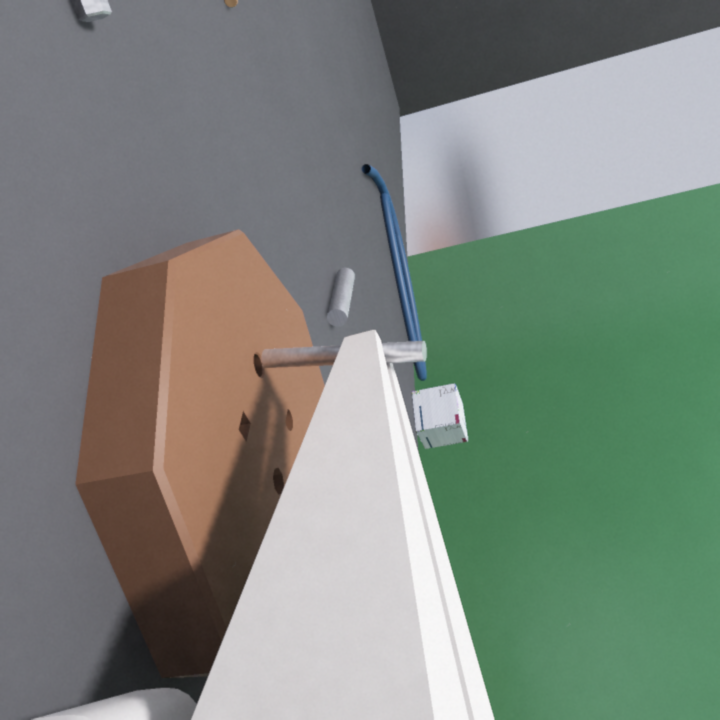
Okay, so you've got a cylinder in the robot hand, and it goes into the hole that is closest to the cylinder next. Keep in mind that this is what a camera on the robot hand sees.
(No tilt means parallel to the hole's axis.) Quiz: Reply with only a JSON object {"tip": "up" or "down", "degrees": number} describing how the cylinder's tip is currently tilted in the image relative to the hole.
{"tip": "up", "degrees": 8.3}
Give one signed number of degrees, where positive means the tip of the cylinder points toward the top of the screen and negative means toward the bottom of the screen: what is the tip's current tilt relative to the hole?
8.3
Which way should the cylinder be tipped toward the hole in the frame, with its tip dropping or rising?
dropping
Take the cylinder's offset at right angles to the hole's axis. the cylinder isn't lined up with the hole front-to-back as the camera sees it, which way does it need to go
back, away from the camera
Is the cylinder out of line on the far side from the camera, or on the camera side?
On the camera side, 1.0 mm.
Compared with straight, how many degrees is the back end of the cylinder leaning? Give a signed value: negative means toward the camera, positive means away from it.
-6.3°
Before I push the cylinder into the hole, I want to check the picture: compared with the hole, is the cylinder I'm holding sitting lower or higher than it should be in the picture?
higher
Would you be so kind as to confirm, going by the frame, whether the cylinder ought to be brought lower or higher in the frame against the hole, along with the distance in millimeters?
Lower, 1.2 mm
